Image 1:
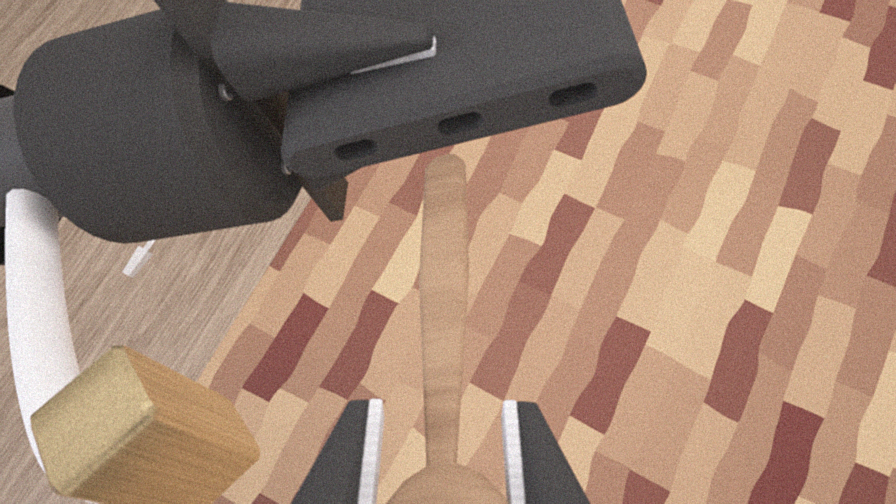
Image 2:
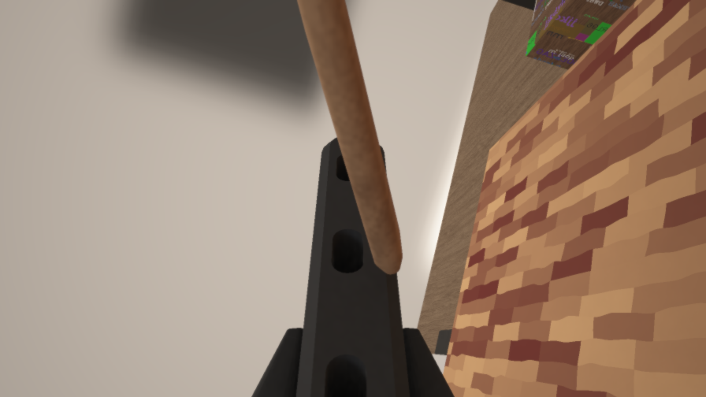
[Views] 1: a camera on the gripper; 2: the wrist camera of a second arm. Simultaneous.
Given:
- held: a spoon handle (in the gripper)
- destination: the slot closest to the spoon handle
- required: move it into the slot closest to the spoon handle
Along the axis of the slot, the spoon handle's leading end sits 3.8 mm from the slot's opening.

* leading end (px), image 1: [445, 159]
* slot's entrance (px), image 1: [460, 123]
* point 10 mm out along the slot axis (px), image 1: [462, 151]
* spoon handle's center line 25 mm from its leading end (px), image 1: [444, 218]
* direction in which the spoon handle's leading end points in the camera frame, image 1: [0.00, -0.69, 0.72]
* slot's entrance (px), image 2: [347, 249]
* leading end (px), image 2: [391, 260]
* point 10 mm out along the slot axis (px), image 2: [347, 211]
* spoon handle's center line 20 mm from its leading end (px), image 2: [368, 173]
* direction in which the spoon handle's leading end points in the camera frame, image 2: [0.23, 0.77, 0.59]
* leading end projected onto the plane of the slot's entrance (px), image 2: [390, 274]
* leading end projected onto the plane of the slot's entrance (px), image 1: [444, 149]

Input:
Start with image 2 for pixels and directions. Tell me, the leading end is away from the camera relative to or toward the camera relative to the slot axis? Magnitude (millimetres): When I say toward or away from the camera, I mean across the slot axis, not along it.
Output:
6 mm toward

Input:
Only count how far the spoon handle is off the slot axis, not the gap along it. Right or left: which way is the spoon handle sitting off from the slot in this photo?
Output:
right

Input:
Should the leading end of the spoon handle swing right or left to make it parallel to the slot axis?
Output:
left

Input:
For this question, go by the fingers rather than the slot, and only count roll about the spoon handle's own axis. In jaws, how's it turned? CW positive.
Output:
-17°
